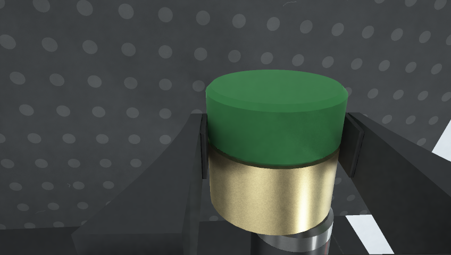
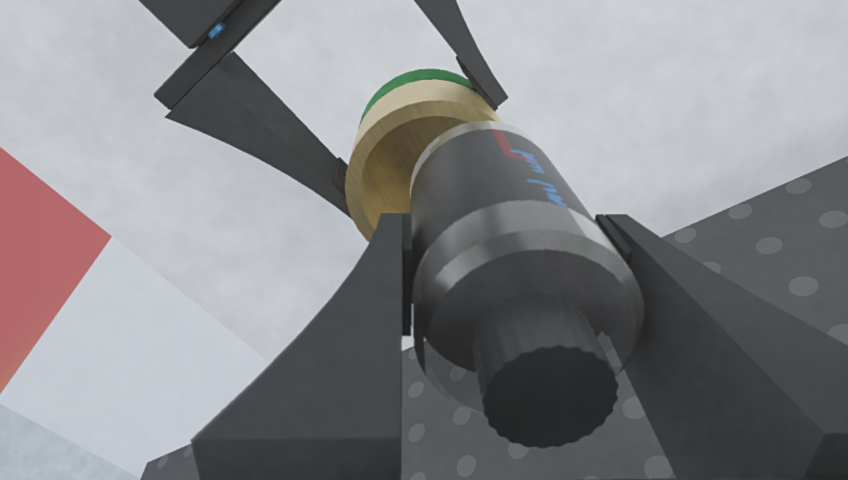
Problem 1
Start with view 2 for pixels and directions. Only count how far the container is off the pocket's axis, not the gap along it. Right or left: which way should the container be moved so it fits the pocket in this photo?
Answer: left
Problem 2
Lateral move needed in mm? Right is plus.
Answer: -11.2 mm
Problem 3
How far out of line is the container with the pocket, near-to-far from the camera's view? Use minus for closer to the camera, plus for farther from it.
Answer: -1.9 mm
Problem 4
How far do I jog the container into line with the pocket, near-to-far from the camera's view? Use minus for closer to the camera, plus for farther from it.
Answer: +1.9 mm
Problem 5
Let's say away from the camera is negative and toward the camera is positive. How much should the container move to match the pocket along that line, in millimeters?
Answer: -1.9 mm
